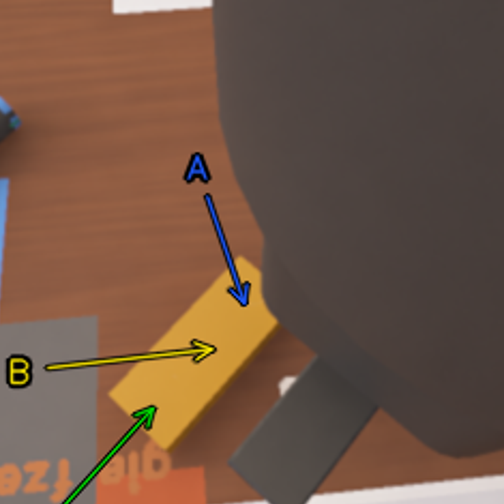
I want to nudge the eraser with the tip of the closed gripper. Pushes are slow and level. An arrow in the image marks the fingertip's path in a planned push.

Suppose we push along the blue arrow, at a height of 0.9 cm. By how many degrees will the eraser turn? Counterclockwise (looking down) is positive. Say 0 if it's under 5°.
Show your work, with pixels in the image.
The push goes from [207, 196] to [244, 303].
In the image, it goes mostly down.
The center of mass is at [206, 351].
The push's line passes right of the center of mass.
Pushing down, right of the center of mass, turns it clockwise.
Answer: -23
